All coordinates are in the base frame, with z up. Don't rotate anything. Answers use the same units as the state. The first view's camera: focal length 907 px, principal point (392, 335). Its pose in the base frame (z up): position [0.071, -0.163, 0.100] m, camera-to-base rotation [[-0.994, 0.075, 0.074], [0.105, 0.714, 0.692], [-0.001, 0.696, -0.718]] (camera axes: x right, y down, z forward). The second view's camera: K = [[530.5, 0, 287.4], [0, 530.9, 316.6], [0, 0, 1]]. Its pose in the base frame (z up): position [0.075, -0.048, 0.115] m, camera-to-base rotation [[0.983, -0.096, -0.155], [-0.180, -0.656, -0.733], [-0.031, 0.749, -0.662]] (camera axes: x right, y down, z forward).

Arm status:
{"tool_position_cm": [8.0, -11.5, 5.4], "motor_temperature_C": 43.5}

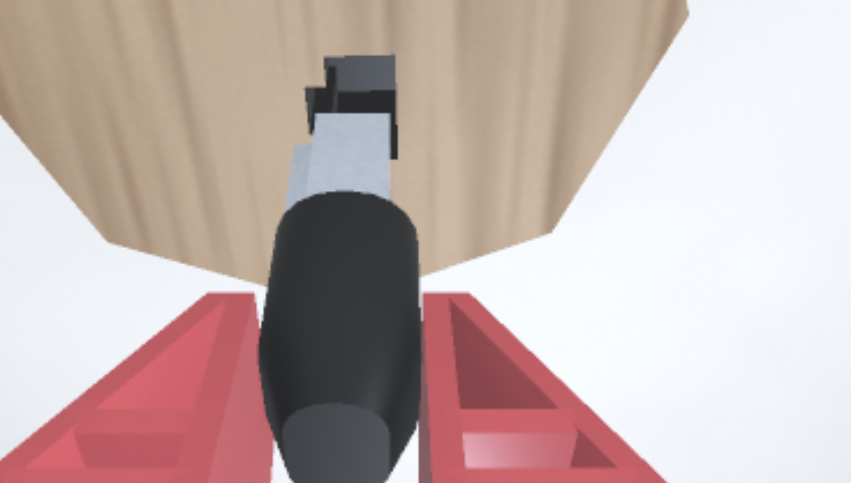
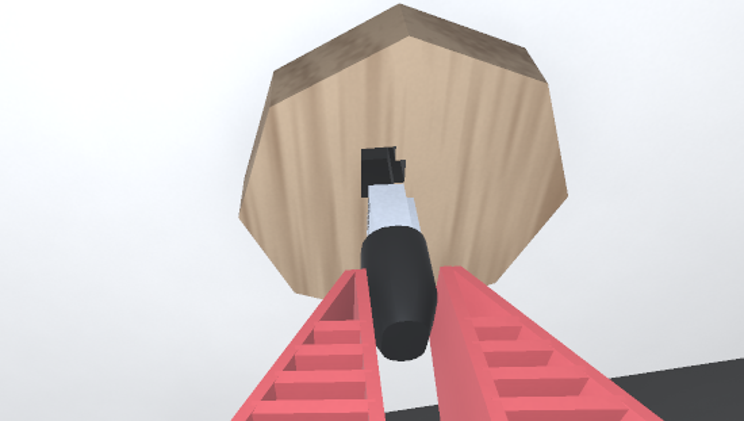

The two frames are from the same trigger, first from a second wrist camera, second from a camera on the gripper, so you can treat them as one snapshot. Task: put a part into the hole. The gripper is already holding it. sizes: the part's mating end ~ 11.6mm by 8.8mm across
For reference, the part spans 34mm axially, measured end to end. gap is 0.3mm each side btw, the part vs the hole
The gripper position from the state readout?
[8.0, -11.5, 5.4]

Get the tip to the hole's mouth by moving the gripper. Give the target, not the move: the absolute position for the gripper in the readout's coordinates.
[8.0, -11.4, 4.3]
